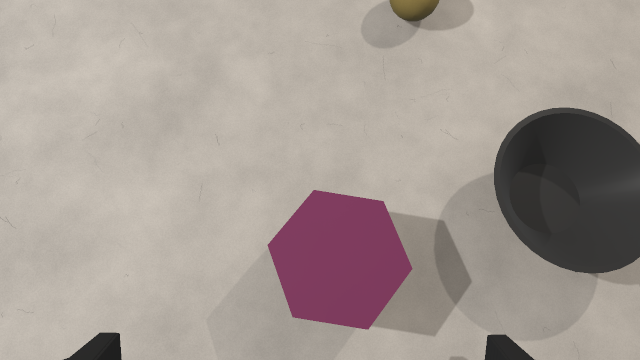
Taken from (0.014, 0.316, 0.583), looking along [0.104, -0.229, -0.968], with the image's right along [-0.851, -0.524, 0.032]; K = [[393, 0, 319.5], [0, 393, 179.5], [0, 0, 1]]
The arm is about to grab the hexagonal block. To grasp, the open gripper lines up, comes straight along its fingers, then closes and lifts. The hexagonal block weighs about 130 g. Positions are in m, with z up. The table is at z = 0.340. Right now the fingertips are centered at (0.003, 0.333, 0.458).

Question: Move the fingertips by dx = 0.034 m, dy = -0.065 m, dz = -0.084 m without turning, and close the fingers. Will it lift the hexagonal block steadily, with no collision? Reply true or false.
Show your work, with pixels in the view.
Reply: Open fingertips: (219, 180) and (414, 183)
Their height above the table: 0.034 m
Way in: clear.
The fingers overlap it by 0.007 m from their tips.
They only catch its edge, so the first finger pushes it aside.
Answer: false

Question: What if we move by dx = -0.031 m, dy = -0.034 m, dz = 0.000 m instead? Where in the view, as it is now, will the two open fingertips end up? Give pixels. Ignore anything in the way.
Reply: (276, 305) and (622, 307)

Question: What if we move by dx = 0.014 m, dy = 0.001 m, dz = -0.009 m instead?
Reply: (96, 325) and (431, 327)

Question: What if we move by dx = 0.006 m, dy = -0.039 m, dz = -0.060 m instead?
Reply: (225, 244) and (453, 247)

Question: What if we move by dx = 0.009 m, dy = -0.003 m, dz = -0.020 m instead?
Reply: (133, 320) and (442, 322)

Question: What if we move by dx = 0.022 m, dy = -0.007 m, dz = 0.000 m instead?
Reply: (79, 290) and (432, 293)

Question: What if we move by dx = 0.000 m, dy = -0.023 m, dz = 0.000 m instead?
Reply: (170, 281) and (516, 285)

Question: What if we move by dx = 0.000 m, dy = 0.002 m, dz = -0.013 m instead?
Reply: (136, 350) and (466, 351)
